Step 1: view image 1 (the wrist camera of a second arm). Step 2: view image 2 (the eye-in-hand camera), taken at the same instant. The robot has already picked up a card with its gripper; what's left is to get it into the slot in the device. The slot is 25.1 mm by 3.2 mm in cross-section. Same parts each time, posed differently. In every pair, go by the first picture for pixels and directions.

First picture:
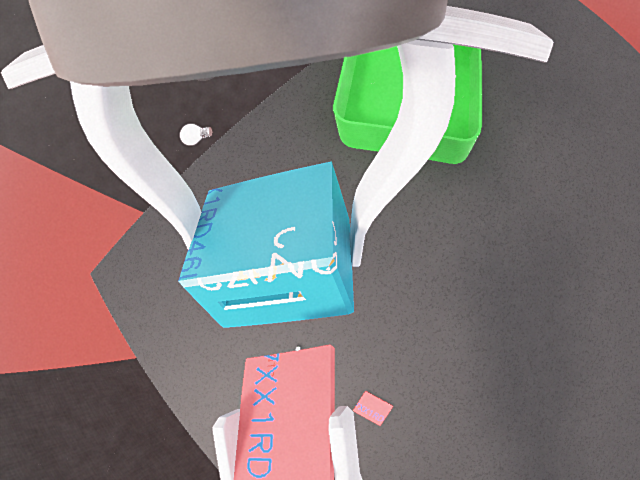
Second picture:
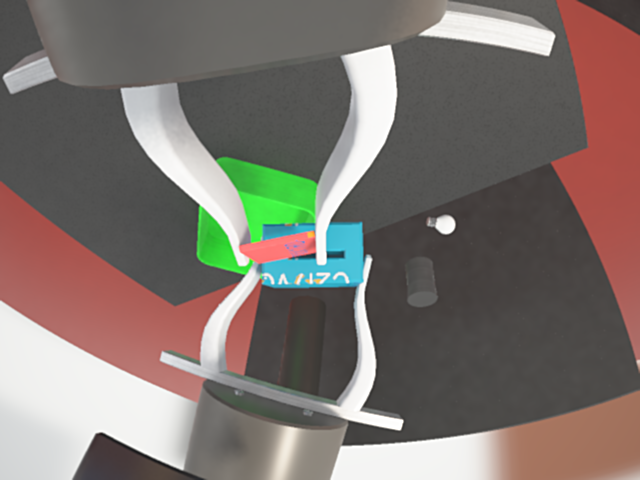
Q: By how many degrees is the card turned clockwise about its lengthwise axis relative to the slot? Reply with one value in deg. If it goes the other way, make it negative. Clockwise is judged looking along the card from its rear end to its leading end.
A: -10
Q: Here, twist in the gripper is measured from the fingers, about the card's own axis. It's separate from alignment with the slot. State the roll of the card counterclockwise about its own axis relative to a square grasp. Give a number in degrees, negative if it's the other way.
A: 10
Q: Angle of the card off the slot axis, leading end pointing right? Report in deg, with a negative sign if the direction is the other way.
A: 0
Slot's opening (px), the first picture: (260, 301)
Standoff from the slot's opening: 18.5 mm

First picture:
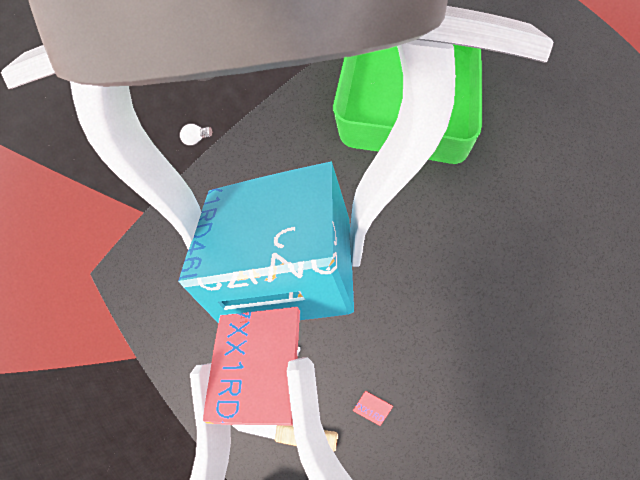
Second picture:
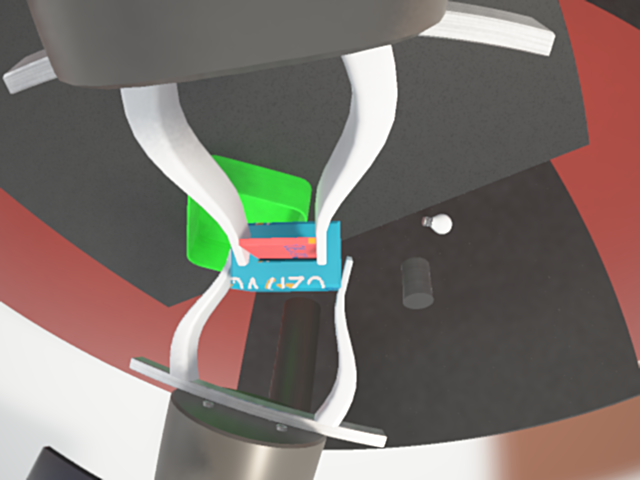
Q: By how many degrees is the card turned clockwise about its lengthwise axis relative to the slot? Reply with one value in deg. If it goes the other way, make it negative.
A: 0
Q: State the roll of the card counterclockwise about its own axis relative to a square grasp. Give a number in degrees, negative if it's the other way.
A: 0
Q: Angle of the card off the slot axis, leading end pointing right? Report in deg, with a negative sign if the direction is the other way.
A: 0
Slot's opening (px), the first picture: (260, 301)
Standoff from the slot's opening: 4.0 mm

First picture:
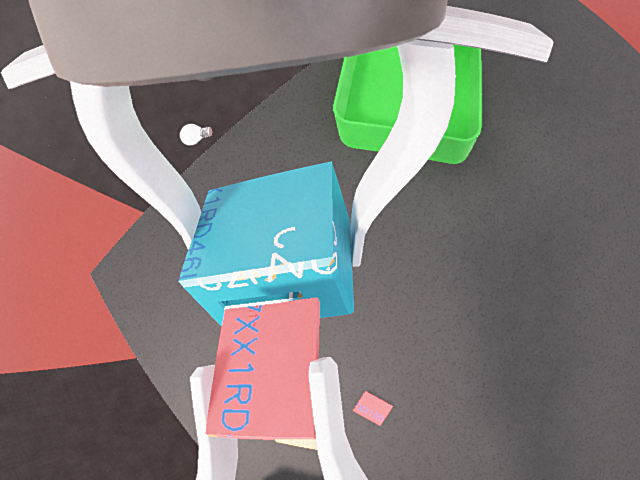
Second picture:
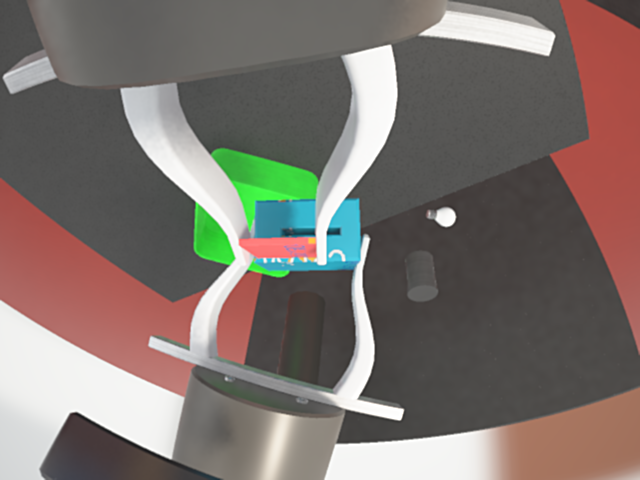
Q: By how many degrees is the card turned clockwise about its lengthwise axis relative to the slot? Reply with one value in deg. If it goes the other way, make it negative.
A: 0
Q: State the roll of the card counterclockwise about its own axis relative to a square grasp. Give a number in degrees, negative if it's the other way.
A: 0
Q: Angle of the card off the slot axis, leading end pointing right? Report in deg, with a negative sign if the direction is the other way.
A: 0
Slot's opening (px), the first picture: (260, 301)
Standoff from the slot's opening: 9.4 mm

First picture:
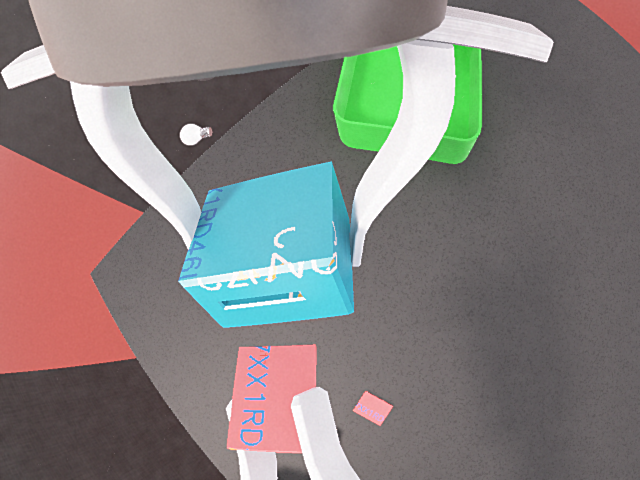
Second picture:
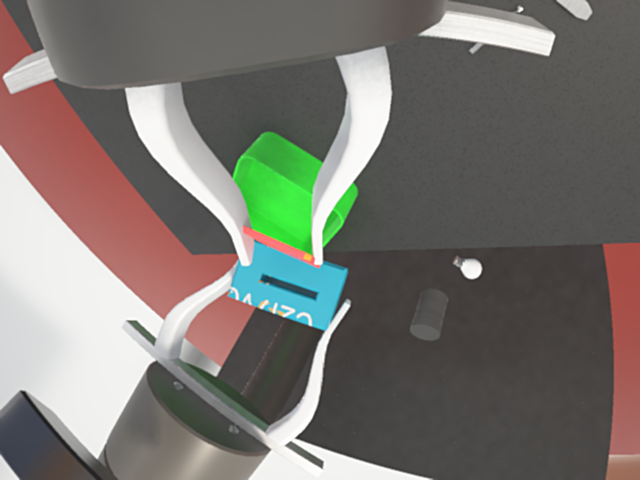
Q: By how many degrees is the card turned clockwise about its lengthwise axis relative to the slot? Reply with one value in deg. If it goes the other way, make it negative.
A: 6
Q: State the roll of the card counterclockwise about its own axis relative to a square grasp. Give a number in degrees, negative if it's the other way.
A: -25
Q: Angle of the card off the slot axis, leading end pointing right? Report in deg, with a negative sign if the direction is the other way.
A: 0
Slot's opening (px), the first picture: (260, 301)
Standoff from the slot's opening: 8.8 mm
